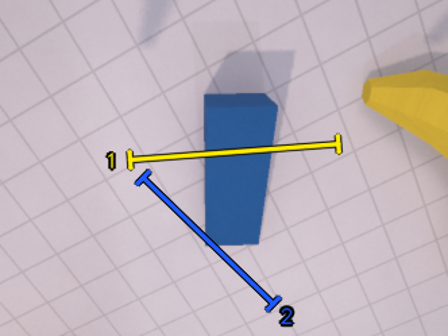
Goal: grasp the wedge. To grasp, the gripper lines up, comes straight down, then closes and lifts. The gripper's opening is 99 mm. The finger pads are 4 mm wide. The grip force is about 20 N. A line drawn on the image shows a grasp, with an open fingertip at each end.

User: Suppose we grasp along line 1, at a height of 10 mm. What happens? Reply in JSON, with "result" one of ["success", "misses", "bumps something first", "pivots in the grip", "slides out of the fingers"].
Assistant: {"result": "success"}
